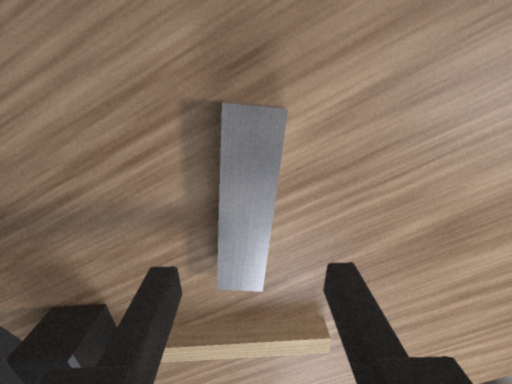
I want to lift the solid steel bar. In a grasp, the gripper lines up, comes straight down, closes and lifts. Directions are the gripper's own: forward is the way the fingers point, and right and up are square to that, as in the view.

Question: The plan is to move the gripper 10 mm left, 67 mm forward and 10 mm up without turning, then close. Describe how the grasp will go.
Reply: It's held firmly, and lifts cleanly.
